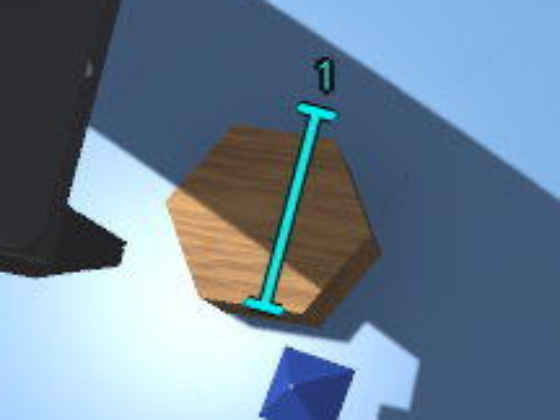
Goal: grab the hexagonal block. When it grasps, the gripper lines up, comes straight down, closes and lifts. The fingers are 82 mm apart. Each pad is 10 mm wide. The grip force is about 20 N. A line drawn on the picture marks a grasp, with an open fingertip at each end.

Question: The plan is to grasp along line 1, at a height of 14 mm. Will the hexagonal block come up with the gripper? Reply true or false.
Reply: false
